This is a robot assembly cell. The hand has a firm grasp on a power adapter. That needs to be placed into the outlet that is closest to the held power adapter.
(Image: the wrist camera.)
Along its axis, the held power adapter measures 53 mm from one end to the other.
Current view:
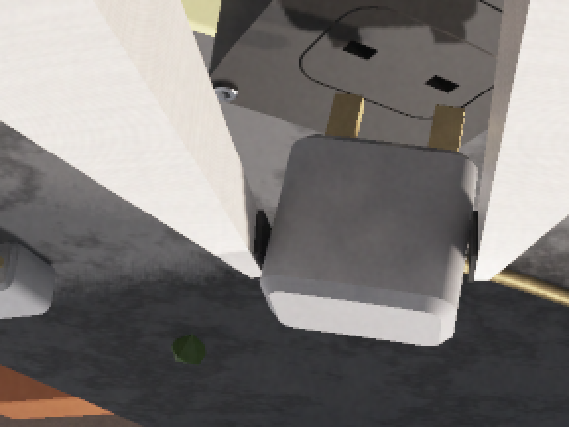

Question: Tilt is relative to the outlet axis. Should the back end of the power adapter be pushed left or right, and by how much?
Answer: Right, 7°
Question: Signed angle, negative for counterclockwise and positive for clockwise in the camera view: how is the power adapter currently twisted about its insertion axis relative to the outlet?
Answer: -35°
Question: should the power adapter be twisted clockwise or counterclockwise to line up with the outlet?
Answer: clockwise
